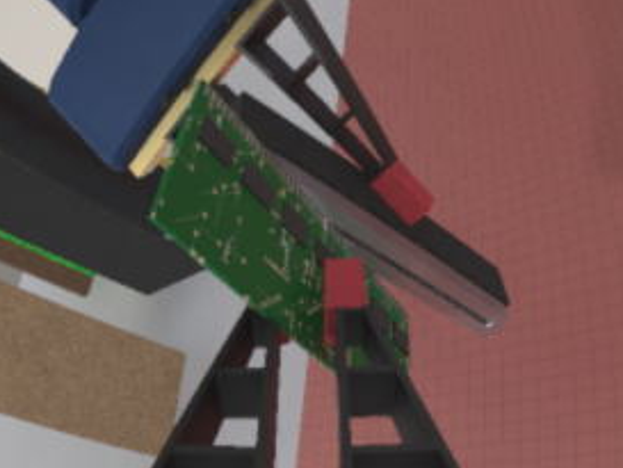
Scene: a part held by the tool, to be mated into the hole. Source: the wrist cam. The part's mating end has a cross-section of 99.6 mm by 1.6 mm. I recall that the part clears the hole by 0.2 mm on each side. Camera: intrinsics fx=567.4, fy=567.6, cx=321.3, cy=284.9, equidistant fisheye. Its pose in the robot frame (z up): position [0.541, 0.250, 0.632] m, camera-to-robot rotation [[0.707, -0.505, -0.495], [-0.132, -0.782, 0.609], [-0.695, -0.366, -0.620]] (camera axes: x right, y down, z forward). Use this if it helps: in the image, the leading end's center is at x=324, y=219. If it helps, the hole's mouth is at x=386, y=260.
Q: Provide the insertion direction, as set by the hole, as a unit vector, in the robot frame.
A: [0.00, 0.99, -0.11]
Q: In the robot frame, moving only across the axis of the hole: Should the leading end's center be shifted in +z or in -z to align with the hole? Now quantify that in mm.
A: 25.4 mm -z
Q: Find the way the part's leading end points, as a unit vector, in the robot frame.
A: [0.16, 0.98, -0.10]
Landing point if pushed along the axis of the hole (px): x=324, y=213
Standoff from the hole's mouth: 2.3 mm
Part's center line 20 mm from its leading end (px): x=320, y=282
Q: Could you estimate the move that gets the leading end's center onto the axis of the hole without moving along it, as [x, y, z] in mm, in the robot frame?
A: [-0.2, -2.8, -25.4]
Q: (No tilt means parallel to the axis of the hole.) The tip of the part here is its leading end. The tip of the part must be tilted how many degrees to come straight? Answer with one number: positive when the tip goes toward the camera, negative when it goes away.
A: -6°
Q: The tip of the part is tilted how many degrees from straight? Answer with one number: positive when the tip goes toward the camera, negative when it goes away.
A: +6°
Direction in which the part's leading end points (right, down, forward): [0.05, -0.81, 0.58]
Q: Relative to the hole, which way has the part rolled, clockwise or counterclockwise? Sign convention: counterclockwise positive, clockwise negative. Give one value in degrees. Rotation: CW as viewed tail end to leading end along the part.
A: -18
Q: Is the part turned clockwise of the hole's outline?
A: Yes.
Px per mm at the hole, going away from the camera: 2.4
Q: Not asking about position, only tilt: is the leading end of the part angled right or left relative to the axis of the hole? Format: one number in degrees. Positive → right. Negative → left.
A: 7
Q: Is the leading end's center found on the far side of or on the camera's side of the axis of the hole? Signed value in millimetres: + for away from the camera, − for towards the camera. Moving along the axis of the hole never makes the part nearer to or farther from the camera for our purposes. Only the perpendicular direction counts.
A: -20.7
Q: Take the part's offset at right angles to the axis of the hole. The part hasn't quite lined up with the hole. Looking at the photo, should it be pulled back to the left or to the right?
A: It should be pulled back to the right.
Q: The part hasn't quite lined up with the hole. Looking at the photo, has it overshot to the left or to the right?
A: It has overshot to the left.
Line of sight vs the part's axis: 48°
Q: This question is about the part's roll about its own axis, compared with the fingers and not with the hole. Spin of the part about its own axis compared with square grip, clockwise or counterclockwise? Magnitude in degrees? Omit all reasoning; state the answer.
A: 31° counterclockwise
